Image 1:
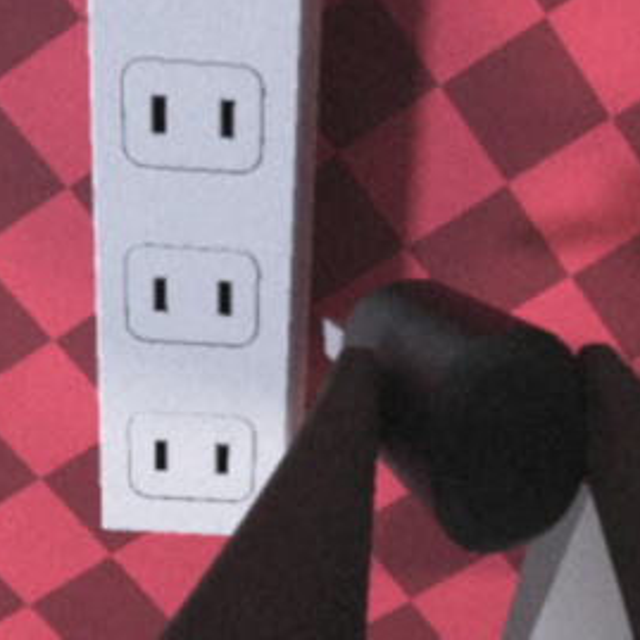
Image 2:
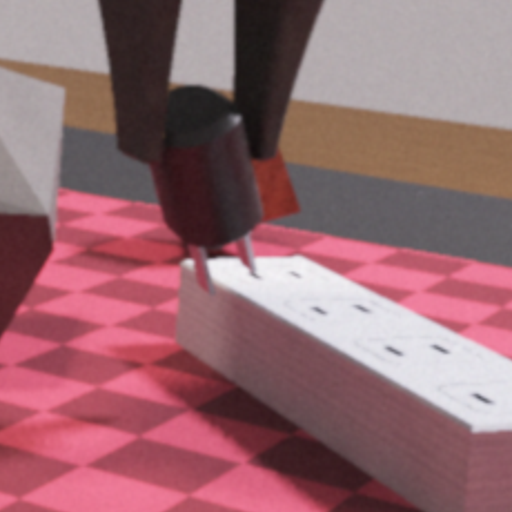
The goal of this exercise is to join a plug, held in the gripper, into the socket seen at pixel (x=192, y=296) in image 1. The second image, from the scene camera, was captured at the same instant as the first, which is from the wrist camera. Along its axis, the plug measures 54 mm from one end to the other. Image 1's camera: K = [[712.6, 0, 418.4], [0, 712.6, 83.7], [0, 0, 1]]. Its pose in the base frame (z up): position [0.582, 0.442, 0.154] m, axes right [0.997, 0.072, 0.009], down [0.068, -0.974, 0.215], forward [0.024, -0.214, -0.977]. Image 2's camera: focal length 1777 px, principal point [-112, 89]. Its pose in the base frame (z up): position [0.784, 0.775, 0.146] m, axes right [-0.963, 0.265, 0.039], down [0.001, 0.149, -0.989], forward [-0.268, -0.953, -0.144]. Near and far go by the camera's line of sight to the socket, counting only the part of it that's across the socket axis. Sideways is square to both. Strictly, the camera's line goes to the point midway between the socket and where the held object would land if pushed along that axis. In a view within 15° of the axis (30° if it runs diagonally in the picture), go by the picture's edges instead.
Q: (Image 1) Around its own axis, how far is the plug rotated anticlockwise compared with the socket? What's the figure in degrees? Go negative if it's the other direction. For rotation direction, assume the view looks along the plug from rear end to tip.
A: 5
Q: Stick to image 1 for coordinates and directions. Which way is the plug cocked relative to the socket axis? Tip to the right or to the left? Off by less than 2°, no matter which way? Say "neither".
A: left
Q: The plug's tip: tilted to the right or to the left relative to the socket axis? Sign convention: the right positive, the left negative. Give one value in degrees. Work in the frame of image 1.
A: -18
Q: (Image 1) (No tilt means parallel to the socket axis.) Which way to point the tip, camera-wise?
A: Toward the camera.
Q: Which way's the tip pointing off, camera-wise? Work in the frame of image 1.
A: Away from the camera.
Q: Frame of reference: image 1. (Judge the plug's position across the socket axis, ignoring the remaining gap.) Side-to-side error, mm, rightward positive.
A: 32 mm
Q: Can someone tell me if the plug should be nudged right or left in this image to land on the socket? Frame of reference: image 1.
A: It should be nudged left.
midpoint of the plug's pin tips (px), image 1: [361, 327]
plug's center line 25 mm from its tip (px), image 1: [419, 369]
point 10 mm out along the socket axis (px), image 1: [176, 324]
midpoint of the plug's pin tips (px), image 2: [228, 279]
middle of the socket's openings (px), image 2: [340, 309]
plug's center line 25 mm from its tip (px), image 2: [209, 202]
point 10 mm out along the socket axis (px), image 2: [343, 272]
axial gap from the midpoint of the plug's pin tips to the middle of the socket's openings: 10 mm
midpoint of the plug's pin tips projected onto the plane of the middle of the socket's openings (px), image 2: [225, 315]
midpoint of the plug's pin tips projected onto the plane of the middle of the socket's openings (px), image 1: [364, 300]
